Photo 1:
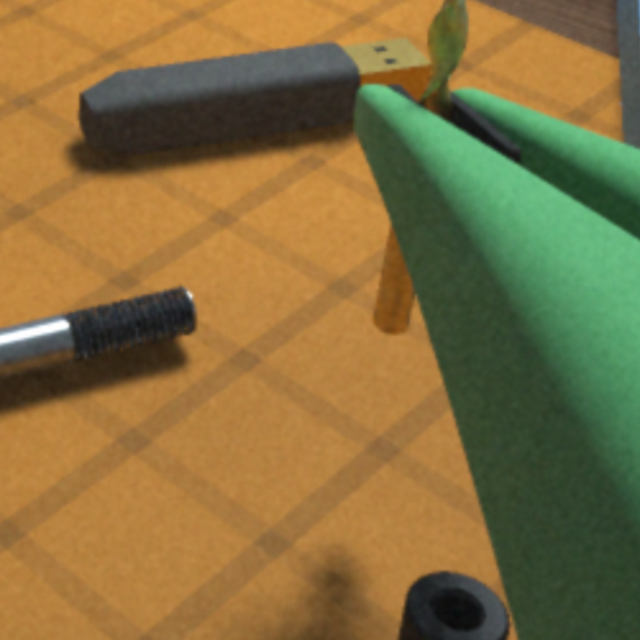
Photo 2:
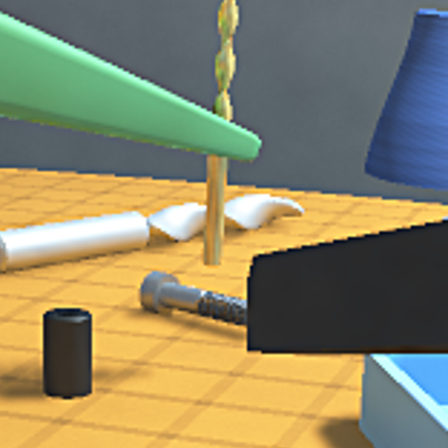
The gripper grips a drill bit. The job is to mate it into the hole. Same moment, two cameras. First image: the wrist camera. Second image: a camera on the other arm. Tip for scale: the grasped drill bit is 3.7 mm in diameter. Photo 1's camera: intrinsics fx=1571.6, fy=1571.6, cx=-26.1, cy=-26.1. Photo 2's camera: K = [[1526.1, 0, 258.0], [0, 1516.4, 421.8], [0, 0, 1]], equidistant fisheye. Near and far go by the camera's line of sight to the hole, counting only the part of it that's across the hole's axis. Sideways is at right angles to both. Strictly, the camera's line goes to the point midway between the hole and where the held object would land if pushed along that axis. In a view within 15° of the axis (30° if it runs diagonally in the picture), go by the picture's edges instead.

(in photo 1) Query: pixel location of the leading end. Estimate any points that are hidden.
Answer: (389, 325)
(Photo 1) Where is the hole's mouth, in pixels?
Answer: (458, 609)
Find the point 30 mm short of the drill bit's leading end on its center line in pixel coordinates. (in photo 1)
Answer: (439, 78)
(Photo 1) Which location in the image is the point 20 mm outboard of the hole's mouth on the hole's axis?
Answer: (493, 442)
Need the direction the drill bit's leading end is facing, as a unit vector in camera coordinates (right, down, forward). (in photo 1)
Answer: [-0.03, 0.89, 0.46]
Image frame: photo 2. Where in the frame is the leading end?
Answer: (211, 264)
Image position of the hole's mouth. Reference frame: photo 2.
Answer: (67, 313)
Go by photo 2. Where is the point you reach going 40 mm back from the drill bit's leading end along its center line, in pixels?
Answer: (225, 58)
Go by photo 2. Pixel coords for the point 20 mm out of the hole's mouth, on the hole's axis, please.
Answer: (68, 206)
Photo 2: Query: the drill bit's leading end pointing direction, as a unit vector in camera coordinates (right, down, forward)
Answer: [-0.07, 0.94, 0.34]
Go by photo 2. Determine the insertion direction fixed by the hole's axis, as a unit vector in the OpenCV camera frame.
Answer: [-0.04, 0.95, 0.32]
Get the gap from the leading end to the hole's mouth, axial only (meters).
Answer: 0.0065 m
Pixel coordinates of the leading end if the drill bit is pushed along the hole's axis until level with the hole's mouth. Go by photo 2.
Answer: (210, 297)
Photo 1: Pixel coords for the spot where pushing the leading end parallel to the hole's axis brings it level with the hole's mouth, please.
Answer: (382, 373)
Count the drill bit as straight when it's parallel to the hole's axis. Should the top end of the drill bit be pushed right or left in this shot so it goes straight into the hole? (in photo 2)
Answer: Left.
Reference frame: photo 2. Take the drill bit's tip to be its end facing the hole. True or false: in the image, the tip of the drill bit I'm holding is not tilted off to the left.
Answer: False
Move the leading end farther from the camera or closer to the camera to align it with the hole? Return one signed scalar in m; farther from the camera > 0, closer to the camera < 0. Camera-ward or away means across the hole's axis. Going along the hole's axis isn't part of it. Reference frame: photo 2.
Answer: -0.0137
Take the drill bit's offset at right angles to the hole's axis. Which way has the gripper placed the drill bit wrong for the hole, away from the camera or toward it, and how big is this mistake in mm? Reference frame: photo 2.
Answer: Away from the camera, 13.7 mm.
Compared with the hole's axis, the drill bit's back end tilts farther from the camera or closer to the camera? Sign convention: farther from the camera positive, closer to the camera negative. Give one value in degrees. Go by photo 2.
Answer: -1
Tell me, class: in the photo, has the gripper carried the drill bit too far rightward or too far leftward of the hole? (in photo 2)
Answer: It has carried it too far rightward.
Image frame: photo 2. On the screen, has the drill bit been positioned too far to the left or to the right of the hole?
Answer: It has been positioned too far to the right.
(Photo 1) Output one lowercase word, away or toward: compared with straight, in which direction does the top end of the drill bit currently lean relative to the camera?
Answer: away
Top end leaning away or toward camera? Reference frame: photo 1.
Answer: away
